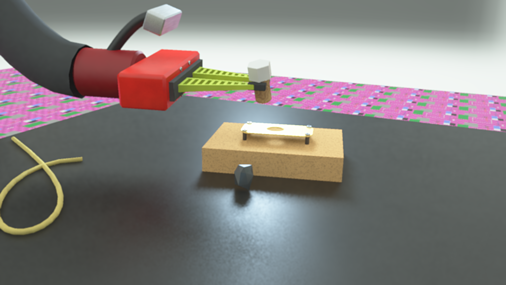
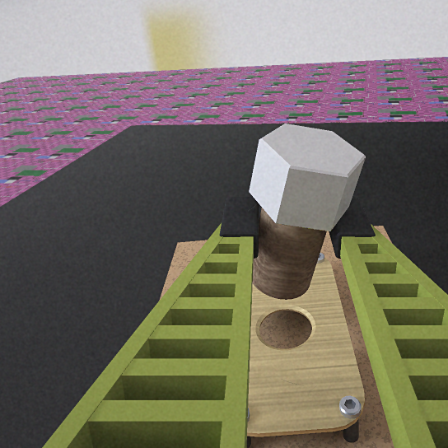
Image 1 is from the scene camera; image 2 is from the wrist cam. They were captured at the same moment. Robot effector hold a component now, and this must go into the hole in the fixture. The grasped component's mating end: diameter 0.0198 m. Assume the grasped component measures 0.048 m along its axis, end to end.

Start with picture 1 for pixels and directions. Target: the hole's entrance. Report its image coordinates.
[275, 128]
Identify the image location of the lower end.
[263, 100]
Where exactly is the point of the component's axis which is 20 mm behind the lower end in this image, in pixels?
[261, 85]
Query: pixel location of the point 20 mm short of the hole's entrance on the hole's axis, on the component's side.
[276, 112]
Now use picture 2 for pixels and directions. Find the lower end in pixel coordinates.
[278, 279]
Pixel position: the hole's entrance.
[285, 326]
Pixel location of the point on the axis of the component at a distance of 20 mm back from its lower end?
[291, 229]
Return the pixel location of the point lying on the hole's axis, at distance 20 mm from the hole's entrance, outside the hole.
[281, 283]
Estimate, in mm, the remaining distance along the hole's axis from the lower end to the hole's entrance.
34.0 mm
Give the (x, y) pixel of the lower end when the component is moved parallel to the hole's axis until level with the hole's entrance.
[285, 359]
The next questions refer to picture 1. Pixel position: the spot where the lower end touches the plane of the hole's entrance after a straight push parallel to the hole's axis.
[263, 127]
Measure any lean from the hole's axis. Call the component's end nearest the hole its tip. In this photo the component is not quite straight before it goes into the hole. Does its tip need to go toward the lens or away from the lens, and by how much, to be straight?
Toward the lens, 14°
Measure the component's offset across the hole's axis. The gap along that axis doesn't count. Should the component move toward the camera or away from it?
toward
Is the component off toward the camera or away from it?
away
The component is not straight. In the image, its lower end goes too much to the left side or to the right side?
right
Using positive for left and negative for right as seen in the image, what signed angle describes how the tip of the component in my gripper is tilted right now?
-9°
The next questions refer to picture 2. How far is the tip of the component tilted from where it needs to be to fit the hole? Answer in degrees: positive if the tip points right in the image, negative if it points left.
-15°
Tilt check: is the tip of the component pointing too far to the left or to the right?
left
